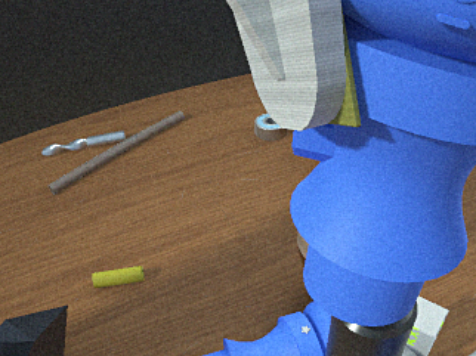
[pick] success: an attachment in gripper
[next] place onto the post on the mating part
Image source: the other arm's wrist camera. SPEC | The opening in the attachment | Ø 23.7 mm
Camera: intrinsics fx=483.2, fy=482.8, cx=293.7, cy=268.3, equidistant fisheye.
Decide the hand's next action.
Tilt the attachment's tail end 4° to the left and 5° nearer to the camera, pivoting on its leading end. Move the attachment 5 mm to the right and 2 mm further from the camera. Then slide it straight on.
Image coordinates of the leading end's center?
(360, 281)
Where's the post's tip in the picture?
(377, 300)
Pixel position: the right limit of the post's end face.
(413, 308)
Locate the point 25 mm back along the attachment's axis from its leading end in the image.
(386, 197)
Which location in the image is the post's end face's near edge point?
(370, 329)
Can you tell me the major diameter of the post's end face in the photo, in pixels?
74
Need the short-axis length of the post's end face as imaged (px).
57
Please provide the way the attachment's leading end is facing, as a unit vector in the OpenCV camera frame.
[-0.13, 0.71, 0.69]
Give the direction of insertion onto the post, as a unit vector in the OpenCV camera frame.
[-0.03, 0.66, 0.75]
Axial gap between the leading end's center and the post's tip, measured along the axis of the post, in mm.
8 mm
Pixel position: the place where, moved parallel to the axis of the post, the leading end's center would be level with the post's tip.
(356, 300)
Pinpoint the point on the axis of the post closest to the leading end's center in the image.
(382, 280)
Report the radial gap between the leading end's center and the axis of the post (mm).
5
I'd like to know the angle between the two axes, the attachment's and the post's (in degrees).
7
